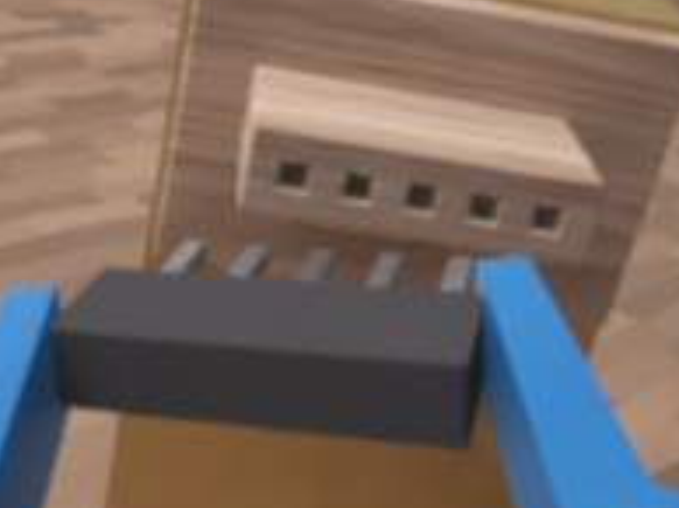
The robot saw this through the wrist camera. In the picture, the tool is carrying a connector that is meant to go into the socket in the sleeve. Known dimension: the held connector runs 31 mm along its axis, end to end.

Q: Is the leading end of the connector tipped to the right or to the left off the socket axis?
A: Right
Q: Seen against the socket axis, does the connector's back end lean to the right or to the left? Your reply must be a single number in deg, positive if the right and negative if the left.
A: -15.1
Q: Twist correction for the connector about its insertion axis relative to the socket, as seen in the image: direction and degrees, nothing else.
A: clockwise 14.3°
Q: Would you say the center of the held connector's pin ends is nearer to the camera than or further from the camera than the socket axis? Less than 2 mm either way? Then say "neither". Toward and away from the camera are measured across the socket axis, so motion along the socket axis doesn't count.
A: neither
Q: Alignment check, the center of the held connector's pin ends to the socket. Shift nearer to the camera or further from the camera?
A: Nearer
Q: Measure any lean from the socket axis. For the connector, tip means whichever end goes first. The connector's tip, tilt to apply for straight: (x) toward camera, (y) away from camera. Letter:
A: x
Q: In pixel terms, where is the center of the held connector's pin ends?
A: (324, 258)
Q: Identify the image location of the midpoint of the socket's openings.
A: (421, 199)
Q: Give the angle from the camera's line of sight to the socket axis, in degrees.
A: 26.2°
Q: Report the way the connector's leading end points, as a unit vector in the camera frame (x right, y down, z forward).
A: [0.28, -0.33, 0.90]
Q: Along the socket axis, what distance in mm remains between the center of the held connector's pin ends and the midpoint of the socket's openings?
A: 8.6 mm
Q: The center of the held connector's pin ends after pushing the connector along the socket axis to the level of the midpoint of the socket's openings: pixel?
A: (322, 225)
